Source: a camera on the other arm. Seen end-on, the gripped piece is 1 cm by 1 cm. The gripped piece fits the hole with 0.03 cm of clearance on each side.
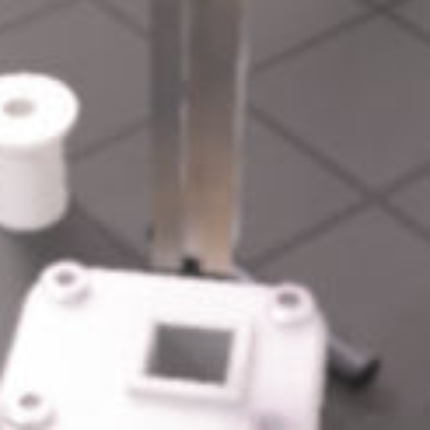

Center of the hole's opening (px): (190, 348)
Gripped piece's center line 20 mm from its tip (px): (198, 117)
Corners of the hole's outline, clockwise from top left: (156, 316), (235, 324), (226, 381), (144, 373)
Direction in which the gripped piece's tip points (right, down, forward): [0.00, 0.76, 0.65]
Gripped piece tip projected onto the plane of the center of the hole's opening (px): (195, 322)
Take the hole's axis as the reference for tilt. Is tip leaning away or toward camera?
toward
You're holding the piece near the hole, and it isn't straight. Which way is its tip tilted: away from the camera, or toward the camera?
toward
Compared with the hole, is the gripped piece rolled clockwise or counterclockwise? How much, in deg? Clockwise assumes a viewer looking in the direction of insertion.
0°
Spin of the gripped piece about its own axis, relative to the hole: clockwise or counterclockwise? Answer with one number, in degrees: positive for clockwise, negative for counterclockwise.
0
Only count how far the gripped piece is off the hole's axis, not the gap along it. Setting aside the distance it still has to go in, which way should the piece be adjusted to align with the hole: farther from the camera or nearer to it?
Nearer
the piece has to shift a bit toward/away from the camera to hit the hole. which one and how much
toward, 5.1 mm
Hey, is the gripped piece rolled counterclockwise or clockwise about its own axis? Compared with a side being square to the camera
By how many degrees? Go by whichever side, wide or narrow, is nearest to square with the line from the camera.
7° clockwise
